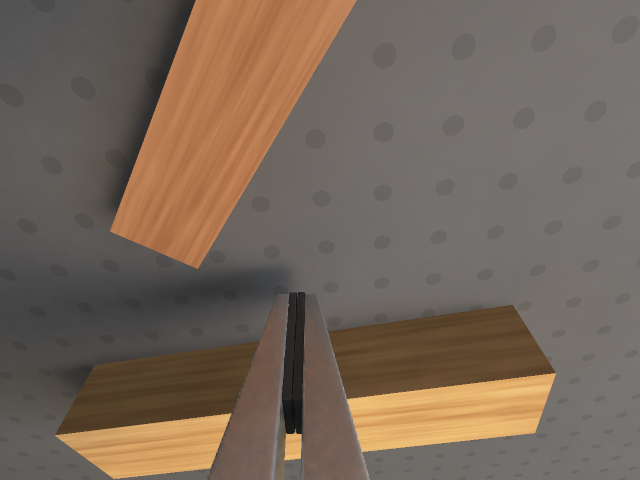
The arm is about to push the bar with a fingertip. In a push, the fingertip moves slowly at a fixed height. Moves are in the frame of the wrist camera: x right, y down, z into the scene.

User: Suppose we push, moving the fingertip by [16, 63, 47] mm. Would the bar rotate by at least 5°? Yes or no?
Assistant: Yes

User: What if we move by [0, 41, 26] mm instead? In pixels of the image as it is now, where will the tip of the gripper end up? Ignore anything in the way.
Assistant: [302, 397]

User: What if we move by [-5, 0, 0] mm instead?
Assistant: [283, 310]
